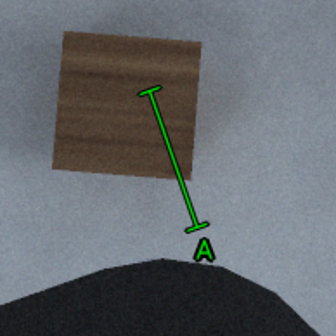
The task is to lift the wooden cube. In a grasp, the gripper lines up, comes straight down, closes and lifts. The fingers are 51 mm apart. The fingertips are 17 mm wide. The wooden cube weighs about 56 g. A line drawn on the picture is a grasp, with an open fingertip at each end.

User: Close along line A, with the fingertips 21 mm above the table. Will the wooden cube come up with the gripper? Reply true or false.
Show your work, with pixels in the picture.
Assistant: Open fingertips: (149, 91) and (197, 227)
Way in: a finger hits the wooden cube at (170, 81).
Answer: false
